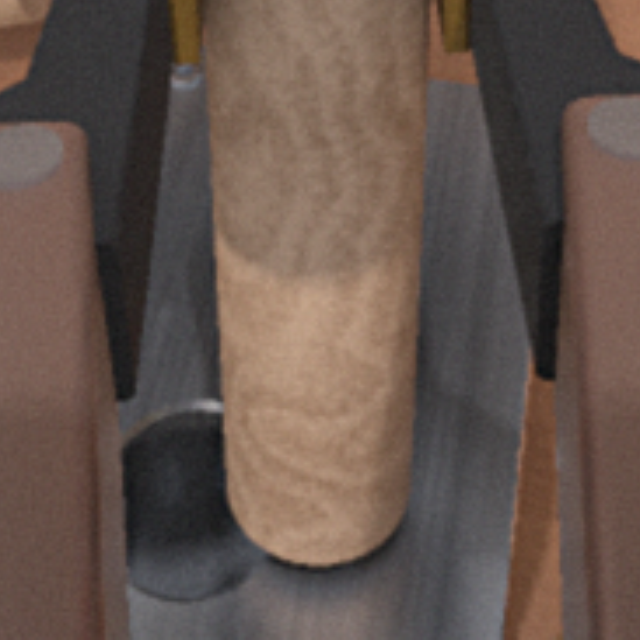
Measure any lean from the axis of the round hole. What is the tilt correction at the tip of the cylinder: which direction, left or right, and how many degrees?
Right, 2°
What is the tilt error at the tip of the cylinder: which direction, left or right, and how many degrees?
Left, 2°
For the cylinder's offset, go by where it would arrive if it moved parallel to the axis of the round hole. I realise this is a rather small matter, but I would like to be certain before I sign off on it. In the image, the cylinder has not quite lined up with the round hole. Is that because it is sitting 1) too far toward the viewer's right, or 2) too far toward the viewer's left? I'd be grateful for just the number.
1
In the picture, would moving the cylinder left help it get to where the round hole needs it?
Yes
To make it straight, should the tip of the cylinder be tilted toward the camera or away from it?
The tip should be tilted 11° away from the camera.
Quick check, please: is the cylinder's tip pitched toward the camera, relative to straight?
Yes
